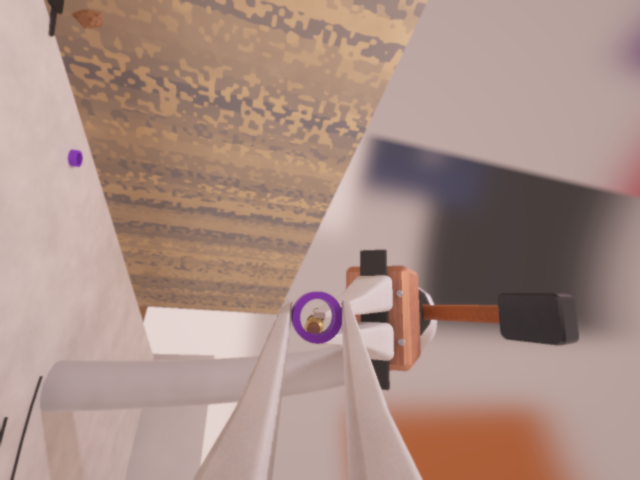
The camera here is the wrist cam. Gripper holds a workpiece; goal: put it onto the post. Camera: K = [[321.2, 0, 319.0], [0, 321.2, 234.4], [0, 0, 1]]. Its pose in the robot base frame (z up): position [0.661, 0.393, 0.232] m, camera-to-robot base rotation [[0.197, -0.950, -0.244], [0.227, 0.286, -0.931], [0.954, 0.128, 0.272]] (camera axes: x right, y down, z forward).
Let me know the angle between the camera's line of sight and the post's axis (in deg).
6 degrees
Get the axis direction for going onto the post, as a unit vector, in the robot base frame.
[-0.41, -0.86, 0.31]
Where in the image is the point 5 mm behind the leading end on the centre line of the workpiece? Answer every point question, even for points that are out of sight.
[317, 316]
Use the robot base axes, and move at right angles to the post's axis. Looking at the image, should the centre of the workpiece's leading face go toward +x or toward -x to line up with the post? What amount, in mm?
-x, 5.3 mm
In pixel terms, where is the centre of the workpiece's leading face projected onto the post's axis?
[313, 330]
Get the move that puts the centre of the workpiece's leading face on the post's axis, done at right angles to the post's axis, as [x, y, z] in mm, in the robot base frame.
[-5.3, 2.4, -0.3]
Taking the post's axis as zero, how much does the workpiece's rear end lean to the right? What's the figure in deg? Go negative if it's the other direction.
12
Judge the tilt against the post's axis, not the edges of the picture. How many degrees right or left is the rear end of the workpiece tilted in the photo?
12° right.
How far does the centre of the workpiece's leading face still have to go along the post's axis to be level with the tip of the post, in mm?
Hard to tell from nearly end-on: roughly 0 to 9 mm. A look from the side would settle it.
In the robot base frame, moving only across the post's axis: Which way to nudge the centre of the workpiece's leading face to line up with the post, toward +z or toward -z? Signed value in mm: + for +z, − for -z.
-0.3
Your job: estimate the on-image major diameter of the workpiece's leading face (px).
50 px
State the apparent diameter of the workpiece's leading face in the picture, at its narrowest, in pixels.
47 px
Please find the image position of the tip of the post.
[313, 329]
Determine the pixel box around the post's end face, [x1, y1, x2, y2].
[306, 321, 320, 336]
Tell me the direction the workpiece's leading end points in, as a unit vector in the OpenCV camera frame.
[-0.19, 0.18, 0.97]
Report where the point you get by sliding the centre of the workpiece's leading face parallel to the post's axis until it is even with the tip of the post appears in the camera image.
[315, 315]
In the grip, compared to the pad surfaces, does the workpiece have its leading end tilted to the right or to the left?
left
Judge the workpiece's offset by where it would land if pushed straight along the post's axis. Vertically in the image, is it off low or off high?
High
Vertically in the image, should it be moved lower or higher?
Lower
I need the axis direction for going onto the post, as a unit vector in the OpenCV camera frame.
[0.02, 0.19, 0.98]
